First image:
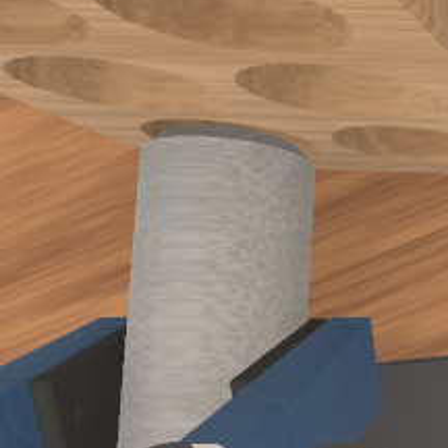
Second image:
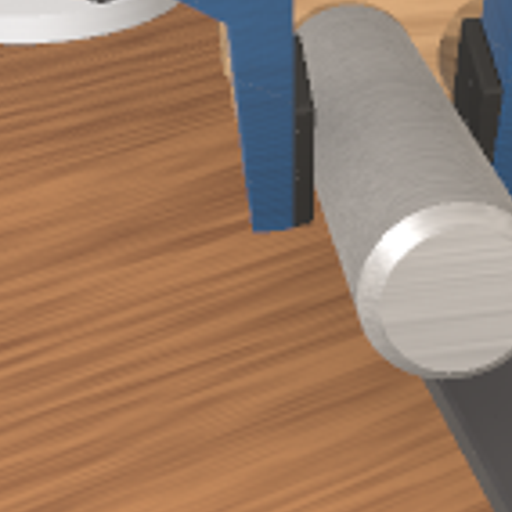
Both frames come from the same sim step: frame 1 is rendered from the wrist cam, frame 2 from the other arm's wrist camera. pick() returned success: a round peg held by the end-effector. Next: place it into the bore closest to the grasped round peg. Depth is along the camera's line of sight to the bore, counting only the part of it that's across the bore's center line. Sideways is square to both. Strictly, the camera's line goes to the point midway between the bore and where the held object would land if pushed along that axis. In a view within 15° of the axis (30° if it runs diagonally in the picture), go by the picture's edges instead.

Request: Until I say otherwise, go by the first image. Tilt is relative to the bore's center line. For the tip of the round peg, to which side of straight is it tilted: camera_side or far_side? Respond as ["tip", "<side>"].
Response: ["tip", "far_side"]
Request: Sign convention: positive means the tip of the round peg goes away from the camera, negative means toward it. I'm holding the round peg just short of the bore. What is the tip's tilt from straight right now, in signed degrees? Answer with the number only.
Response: 4.2
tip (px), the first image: (232, 144)
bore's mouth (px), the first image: (232, 140)
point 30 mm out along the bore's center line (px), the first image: (216, 373)
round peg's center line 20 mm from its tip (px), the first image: (221, 298)
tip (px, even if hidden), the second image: (346, 66)
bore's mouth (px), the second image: (345, 66)
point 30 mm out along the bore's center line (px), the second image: (374, 157)
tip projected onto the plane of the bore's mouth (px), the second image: (346, 65)
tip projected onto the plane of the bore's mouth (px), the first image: (232, 139)
